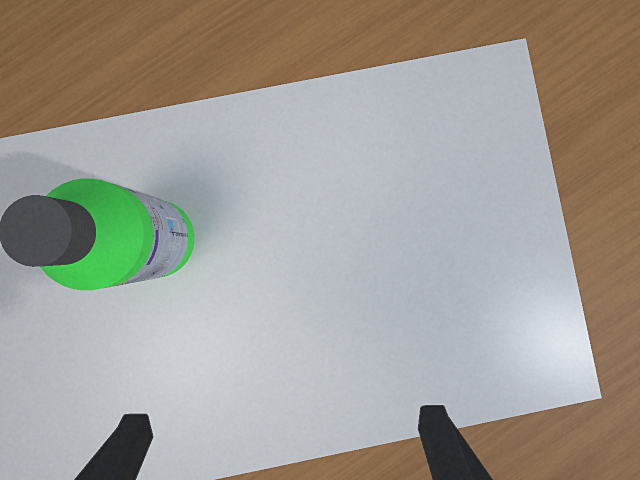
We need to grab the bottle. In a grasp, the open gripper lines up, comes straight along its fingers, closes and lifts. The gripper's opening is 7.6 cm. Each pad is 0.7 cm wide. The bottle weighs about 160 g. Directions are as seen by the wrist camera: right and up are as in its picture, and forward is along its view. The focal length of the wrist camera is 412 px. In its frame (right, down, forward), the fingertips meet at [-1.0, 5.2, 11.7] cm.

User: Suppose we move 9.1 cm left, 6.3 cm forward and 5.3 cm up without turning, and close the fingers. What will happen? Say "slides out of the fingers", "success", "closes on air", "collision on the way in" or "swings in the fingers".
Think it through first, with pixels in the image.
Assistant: Open fingertips: [1, 238] and [176, 235]
Their height above the table: 10.2 cm
Way in: clear.
The fingers overlap it by 2.3 cm from their tips.
Width at the pads: 2.8 cm
Once gripped, the pads press on it about 5° from head-on.
Weight: about 160 g
Center of mass: [120, 236]
The pads can hold that.
Answer: success

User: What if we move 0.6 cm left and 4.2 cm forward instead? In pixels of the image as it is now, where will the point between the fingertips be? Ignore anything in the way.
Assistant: [280, 373]

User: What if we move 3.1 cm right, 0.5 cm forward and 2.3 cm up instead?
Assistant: [392, 336]

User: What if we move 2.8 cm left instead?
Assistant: [188, 421]

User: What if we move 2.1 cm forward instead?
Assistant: [291, 393]

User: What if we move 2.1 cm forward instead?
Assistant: [290, 394]

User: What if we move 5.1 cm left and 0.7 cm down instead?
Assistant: [106, 445]

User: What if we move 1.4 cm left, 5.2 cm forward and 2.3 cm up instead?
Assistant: [261, 310]

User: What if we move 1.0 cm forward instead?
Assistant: [288, 407]
